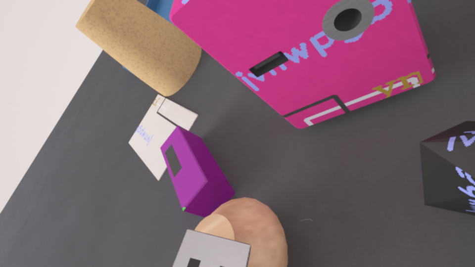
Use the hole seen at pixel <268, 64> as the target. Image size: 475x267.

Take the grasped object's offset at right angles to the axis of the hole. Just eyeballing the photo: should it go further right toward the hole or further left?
It should go further right.
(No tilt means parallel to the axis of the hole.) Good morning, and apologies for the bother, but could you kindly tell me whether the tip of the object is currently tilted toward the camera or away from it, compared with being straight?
Away
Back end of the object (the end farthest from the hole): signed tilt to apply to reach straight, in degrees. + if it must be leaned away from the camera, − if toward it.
13°
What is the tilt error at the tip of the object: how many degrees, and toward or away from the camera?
13° away from the camera
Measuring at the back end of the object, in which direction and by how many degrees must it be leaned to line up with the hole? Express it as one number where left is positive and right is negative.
-11°
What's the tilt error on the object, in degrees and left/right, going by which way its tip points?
11° right
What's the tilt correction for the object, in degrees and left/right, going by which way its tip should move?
11° left
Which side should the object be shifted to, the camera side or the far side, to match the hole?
The far side, 8 mm.
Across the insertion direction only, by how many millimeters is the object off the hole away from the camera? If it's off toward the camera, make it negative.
-8 mm
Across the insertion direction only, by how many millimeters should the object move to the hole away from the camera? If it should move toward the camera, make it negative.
+8 mm
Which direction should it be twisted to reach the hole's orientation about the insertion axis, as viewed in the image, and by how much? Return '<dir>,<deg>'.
counterclockwise,40
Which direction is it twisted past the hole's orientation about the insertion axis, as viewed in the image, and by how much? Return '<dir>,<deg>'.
clockwise,40
